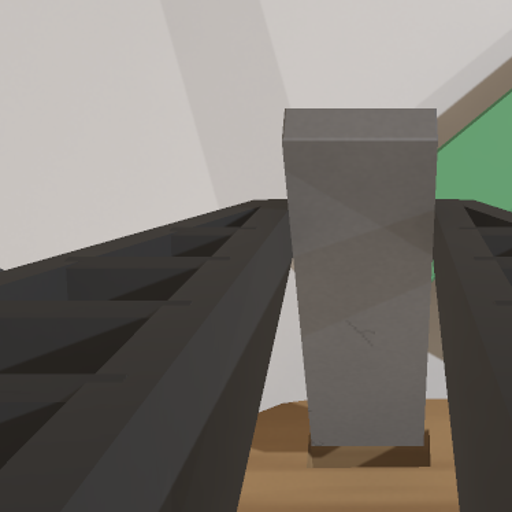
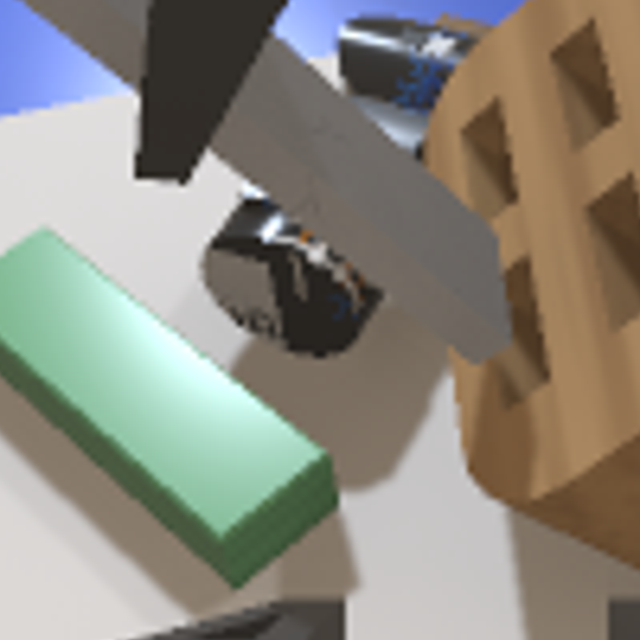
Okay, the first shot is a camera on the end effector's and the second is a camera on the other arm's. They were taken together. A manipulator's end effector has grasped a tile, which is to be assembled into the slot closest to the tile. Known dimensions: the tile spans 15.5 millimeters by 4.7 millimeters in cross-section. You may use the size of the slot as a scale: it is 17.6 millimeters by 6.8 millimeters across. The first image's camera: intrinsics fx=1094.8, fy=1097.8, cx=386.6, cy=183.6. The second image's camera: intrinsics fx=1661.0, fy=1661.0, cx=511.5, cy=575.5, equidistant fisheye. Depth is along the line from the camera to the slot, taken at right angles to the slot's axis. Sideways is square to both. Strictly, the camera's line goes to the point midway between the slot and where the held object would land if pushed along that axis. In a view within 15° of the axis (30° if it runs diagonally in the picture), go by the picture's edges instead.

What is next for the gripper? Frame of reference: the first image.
Tilt the tile's back end 9 degrees to the far side, pivoting on its tip. Move the tile 2 mm to the far side. Then slide it straight in.

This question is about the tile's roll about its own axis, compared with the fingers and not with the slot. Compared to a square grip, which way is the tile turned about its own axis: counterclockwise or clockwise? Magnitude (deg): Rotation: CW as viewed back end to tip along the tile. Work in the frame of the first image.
0 degrees
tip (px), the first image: (367, 431)
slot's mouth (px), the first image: (368, 448)
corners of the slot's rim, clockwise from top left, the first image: (309, 430), (429, 429), (430, 466), (306, 468)
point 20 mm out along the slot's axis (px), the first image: (364, 351)
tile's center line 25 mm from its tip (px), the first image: (365, 326)
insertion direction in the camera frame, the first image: [0.02, 0.79, 0.61]
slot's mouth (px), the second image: (515, 331)
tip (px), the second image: (487, 298)
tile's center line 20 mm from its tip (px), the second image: (357, 186)
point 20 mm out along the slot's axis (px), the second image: (366, 245)
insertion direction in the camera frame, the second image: [0.70, 0.32, 0.63]
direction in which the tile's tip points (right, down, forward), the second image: [0.58, 0.41, 0.70]
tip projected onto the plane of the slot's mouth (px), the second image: (526, 322)
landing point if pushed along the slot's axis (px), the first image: (368, 457)
